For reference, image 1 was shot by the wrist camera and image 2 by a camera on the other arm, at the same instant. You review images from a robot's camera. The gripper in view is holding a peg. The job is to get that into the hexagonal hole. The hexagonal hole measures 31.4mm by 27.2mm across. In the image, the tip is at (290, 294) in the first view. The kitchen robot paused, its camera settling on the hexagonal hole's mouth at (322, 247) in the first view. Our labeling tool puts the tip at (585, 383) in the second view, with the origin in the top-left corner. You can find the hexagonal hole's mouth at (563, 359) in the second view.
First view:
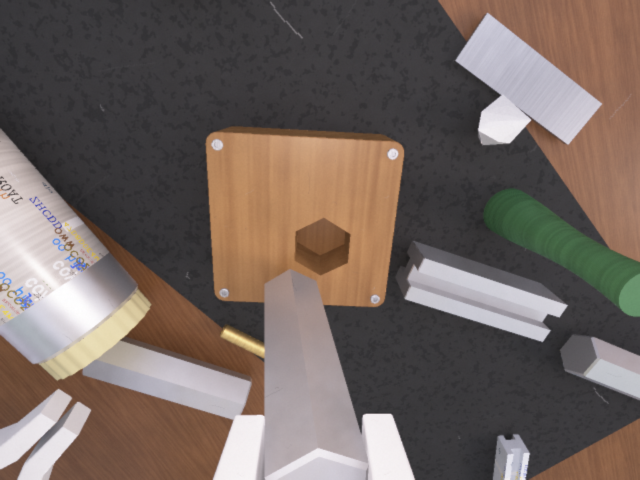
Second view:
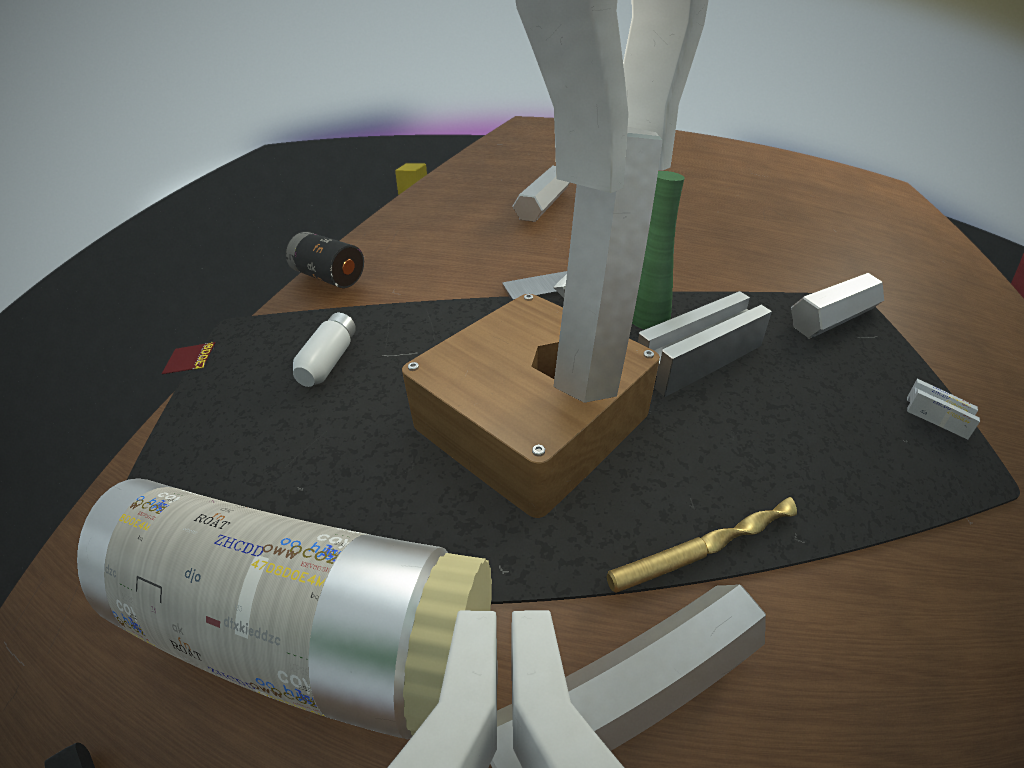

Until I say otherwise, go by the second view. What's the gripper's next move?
Swing the peg's rear end 4 deg left and 7 deg toward the camera, pivoting on its tip. Roll it 3 deg clockwise, as seen from its rear end. Move the peg 10.2 mm left and 25.1 mm away from the camera. Then push it straight in.
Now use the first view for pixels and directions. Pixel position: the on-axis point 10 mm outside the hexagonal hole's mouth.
(322, 255)
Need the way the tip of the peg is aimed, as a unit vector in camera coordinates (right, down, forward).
[-0.14, -0.35, 0.93]
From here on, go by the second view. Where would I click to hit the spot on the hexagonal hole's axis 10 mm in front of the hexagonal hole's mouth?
(564, 342)
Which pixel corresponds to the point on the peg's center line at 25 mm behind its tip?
(594, 329)
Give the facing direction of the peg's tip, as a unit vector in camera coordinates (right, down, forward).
[-0.06, 0.82, 0.57]
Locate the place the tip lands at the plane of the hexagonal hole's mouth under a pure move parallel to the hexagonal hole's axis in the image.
(584, 398)
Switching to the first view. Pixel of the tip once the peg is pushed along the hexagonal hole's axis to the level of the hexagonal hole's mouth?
(291, 286)
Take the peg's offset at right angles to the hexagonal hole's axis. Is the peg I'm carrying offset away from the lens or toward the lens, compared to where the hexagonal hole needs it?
It's offset away from the lens.
